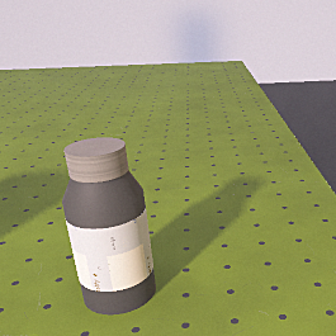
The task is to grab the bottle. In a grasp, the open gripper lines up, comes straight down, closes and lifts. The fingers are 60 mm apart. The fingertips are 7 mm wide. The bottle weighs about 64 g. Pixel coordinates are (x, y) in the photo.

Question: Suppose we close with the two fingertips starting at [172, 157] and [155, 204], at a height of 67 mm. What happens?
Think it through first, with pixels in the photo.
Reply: Way in: clear.
Between the pads: nothing. They close 13 mm to the side of it.
Answer: The fingers miss it, and close on air.
